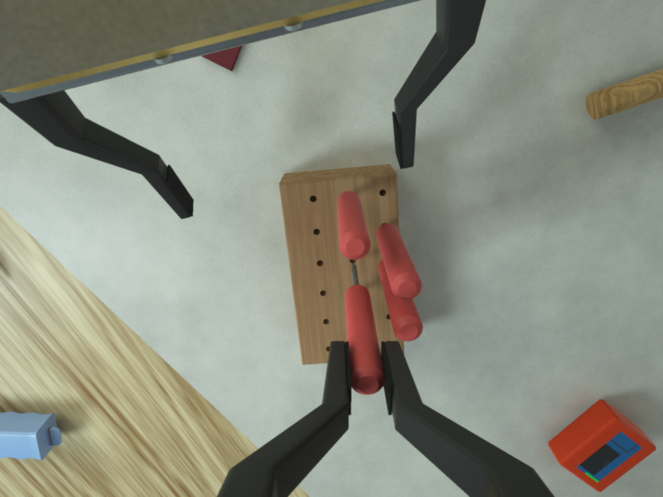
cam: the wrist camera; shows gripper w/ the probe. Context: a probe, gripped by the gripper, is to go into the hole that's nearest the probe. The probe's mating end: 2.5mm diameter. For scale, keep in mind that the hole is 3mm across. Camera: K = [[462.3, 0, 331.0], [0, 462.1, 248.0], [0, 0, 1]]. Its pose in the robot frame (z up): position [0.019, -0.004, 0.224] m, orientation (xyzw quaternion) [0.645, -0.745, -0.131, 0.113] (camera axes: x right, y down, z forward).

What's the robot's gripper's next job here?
It's lined up and straight, so guide it straight in.
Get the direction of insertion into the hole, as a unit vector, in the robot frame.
[0.00, 0.00, -1.00]
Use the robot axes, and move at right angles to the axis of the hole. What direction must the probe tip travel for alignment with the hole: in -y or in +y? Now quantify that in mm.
0.0 mm
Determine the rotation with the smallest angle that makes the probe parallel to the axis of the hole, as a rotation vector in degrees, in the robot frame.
[0, 0, 0]
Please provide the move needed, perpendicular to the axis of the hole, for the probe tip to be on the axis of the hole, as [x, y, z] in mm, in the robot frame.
[0.0, 0.0, 0.0]
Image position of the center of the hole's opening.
(353, 260)
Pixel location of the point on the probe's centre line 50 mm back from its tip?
(359, 316)
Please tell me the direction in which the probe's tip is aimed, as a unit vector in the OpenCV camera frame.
[0.00, -0.34, 0.94]
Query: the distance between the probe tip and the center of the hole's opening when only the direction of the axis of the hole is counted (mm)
3.6 mm
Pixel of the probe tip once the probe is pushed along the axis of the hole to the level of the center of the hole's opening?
(353, 260)
